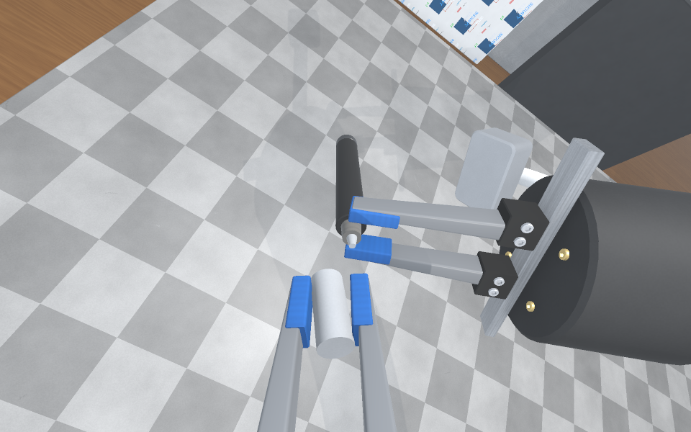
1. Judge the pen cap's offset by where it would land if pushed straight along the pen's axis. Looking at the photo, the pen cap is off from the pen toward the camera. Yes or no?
No
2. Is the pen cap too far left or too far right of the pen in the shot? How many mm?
Left, 12.2 mm
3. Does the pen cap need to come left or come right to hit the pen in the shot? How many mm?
Right, 12.2 mm
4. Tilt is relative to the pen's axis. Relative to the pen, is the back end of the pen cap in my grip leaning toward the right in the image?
Yes
